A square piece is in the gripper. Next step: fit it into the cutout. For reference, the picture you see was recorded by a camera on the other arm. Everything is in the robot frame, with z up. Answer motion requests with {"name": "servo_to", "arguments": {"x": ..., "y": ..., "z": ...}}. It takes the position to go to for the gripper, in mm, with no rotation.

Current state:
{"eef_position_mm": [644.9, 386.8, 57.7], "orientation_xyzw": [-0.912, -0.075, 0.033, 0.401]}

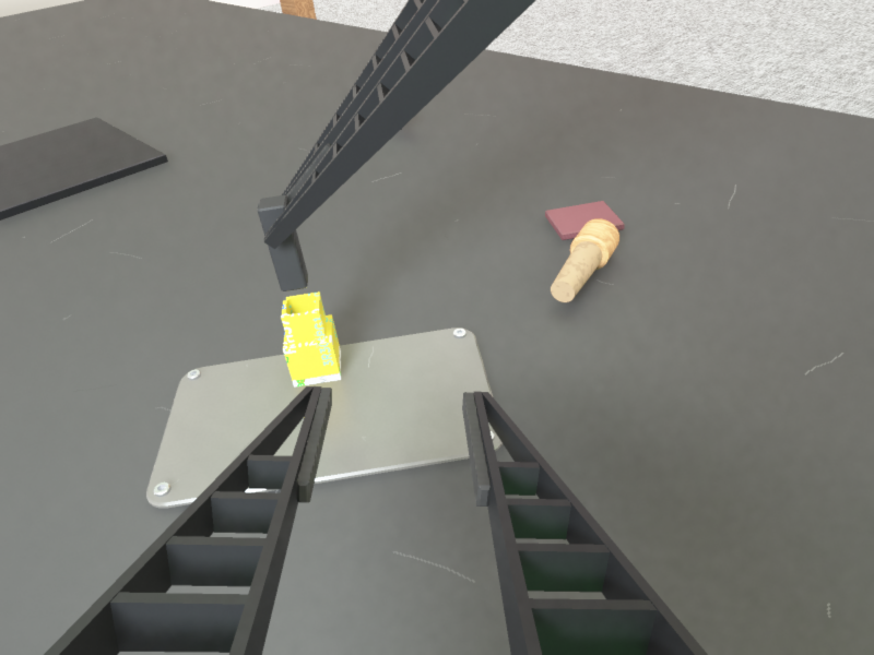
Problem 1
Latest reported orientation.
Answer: [-0.912, -0.075, 0.033, 0.401]

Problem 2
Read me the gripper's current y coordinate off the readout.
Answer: 386.8

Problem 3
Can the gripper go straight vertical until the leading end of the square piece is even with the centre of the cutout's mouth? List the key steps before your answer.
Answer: Now at [644.9, 386.8, 57.7]
Move by [0.0, 0.0, -8.2]
x: 644.9 + 0.0 = 644.9
y: 386.8 + 0.0 = 386.8
z: 57.7 - 8.2 = 49.5
So: {"name": "servo_to", "arguments": {"x": 644.9, "y": 386.8, "z": 49.5}}
